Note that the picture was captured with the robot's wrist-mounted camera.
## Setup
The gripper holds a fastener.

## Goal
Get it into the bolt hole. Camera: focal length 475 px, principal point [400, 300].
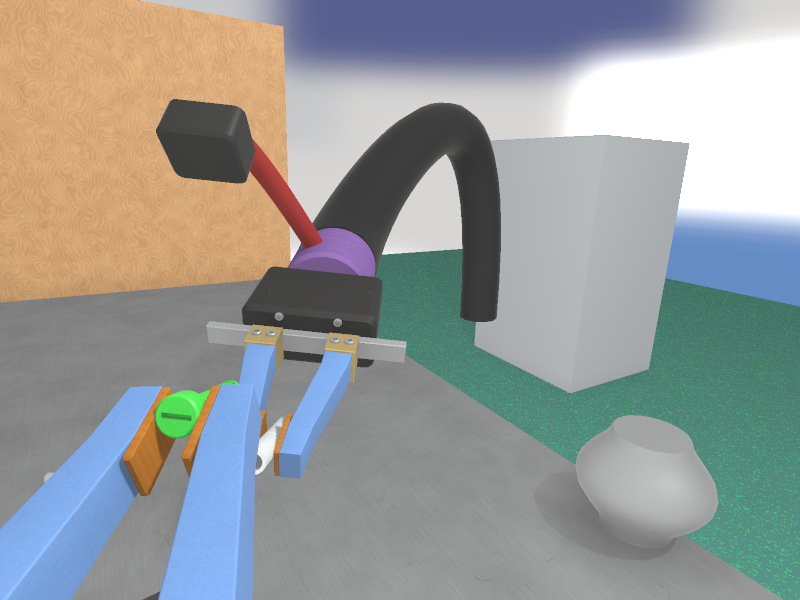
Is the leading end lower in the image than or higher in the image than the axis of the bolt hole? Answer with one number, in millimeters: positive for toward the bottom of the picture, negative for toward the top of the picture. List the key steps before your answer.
Leading end at [231, 388], bolt hole at [253, 462]
Gap along the axis ≈ 24.9 mm
Pushed straight in, it lands at [252, 377]
Its miss has a component of 85.2 px toward the top of the picture
Scale that way ≈ 2.57 px/mm
Offset = 85.2 / 2.57 = 33.2 mm
Answer: -33.2
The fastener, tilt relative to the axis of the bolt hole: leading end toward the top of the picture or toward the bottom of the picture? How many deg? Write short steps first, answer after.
Leading end at [231, 388]
30 mm back along its center line: [193, 408]
If it were straight, that would be at [194, 408]
The difference has a component of 0.0 px toward the bottom of the picture
At about 3.65 px/mm, that's 0.0 / 3.65 = 0.0 mm
Its back end leans asin(0.0 / 30) = 0° that way
Answer: 0 deg
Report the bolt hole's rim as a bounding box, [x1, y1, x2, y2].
[245, 453, 262, 470]
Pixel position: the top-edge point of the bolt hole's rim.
[253, 453]
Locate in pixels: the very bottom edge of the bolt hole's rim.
[253, 470]
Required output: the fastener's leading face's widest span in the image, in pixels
17 px
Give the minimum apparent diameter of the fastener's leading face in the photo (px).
17 px
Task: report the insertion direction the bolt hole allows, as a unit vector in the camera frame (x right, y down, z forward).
[-0.02, 0.01, 1.00]
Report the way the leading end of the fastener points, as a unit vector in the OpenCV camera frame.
[0.00, 0.01, 1.00]
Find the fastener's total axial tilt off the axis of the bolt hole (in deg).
1 deg
